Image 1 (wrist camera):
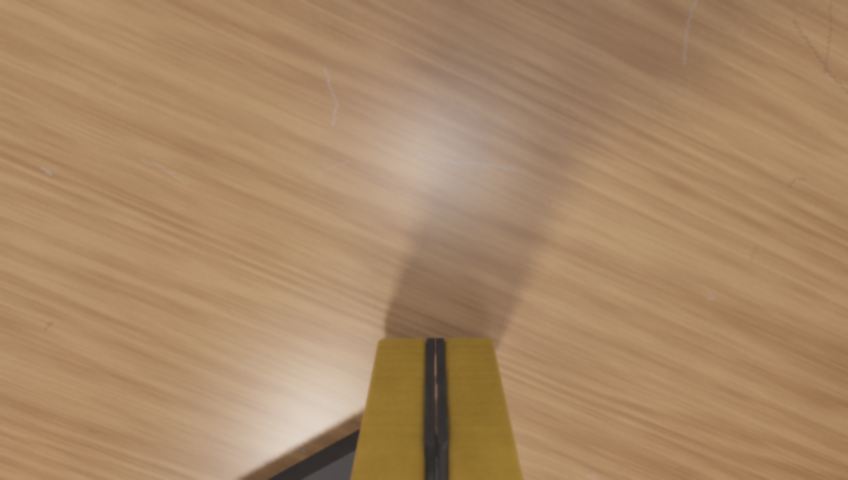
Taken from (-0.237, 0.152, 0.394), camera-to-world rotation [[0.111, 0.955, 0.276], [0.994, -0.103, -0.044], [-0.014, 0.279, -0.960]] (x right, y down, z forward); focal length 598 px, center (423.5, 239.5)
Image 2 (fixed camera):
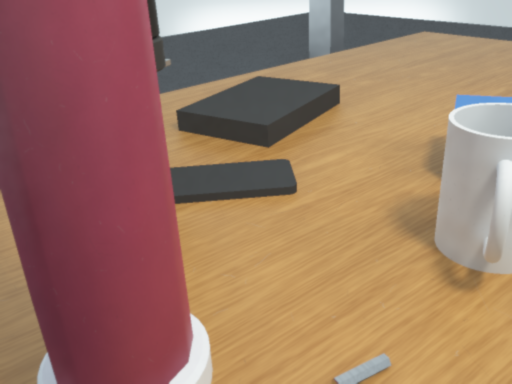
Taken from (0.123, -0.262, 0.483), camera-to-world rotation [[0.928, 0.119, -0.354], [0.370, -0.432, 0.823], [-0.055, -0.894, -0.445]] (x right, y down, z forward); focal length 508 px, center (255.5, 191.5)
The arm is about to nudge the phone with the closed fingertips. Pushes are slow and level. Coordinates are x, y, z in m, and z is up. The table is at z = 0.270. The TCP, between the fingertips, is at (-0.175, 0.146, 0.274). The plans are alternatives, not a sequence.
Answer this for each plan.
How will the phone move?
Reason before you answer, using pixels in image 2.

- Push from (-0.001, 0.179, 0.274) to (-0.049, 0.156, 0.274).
Center of mass: (222, 180)
Path: (317, 173) to (262, 177)
The line of the push goes through the center of mass.
That leaves almost no lever to turn it.
Answer: It slides along with almost no turn.

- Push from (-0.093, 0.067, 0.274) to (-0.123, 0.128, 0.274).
Center of mass: (222, 180)
Path: (178, 214) to (182, 180)
Looking along the push, its line passes 0.039 m left of the center of mass.
Pushing on the left turns it clockwise.
Answer: It slides, and turns clockwise by about 30° (seen from above).

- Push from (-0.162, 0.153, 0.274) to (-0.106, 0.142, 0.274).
Center of mass: (222, 180)
Path: (161, 166) to (204, 177)
Looking along the push, its line passes 0.001 m right of the center of mass.
The fingertip meets that side 53° from head-on, so it slides along it, and the force ends up right of the center of mass.
That turns it counterclockwise.
Answer: It slides, and turns counterclockwise by about 20° (seen from above).

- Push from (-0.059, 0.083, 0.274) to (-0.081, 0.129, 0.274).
Center of mass: (222, 180)
Path: (221, 210) to (220, 185)
Looking along the push, its line passes 0.001 m left of the center of mass.
That leaves almost no lever to turn it.
Answer: It slides along with almost no turn.

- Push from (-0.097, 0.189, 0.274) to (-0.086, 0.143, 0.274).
Center of mass: (222, 180)
Path: (232, 159) to (223, 178)
The line of the push goes through the center of mass.
That leaves almost no lever to turn it.
Answer: It slides along with almost no turn.

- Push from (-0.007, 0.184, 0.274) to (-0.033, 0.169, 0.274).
Center of mass: (222, 180)
Path: (311, 170) to (282, 174)
The line of the push goes through the center of mass.
That leaves almost no lever to turn it.
Answer: It slides along with almost no turn.

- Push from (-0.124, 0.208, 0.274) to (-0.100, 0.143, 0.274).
Center of mass: (222, 180)
Path: (216, 151) to (210, 177)
Looking along the push, its line passes 0.013 m right of the center of mass.
Pushing on the right turns it counterclockwise.
Answer: It slides, and turns counterclockwise by about 20° (seen from above).

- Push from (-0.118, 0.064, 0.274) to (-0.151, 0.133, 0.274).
Center of mass: (222, 180)
Path: (151, 212) to (160, 176)
Looking along the push, its line passes 0.062 m left of the center of mass.
Pushing on the left turns it clockwise.
Answer: It slides, and turns clockwise by about 40° (seen from above).
